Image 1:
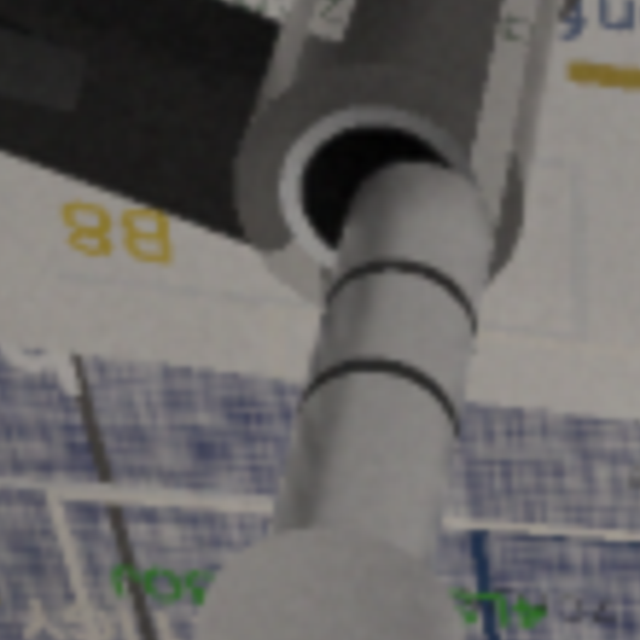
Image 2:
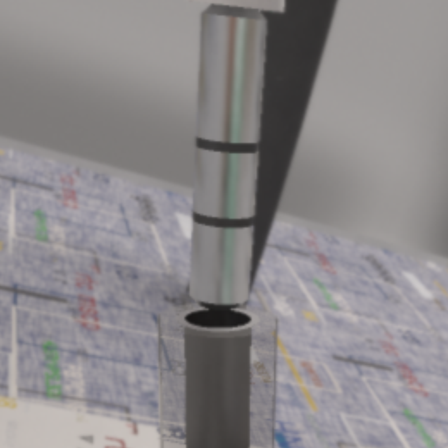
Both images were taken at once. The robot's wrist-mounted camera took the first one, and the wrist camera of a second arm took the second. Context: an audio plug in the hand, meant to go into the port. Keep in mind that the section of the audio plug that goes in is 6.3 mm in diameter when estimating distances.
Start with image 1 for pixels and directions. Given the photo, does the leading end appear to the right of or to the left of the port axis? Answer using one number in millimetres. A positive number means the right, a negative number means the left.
2.0
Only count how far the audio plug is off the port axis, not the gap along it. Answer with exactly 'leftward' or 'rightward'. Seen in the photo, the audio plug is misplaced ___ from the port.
rightward
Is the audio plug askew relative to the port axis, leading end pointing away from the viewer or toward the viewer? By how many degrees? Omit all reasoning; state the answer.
toward, 3 degrees
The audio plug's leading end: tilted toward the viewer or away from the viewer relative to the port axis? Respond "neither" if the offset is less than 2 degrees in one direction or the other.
toward
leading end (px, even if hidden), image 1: (423, 215)
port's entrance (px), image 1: (380, 196)
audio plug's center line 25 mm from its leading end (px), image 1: (350, 552)
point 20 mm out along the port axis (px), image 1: (319, 432)
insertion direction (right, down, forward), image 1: [-0.01, -0.51, 0.86]
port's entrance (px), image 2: (218, 318)
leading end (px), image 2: (218, 304)
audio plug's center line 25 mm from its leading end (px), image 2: (231, 60)
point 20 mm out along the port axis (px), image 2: (218, 125)
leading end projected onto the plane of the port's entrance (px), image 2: (218, 313)
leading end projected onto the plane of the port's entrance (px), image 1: (425, 204)
